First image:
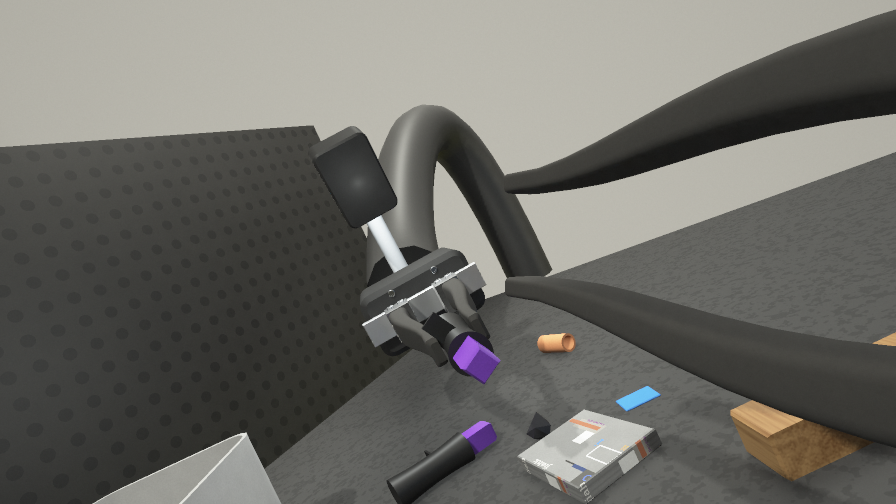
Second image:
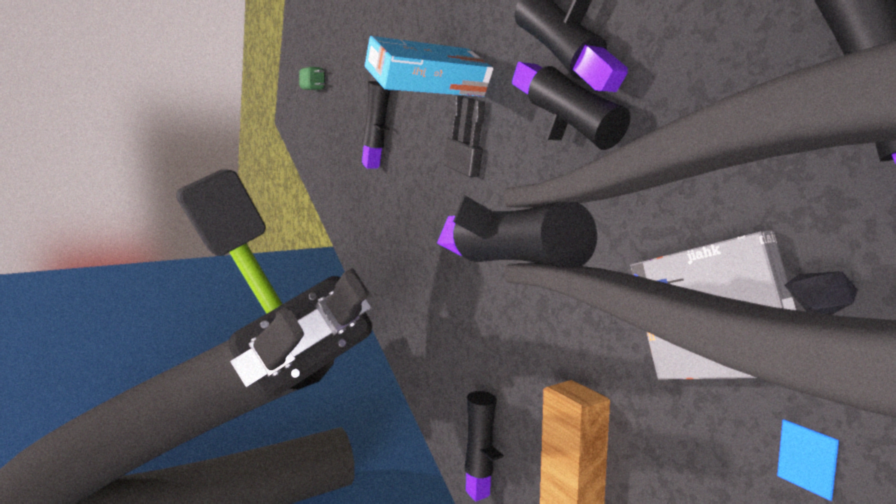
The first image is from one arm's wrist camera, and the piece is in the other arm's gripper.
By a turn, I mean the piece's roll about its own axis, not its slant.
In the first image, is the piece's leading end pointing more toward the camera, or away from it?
Toward
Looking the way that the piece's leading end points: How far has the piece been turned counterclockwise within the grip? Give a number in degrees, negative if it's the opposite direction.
-26
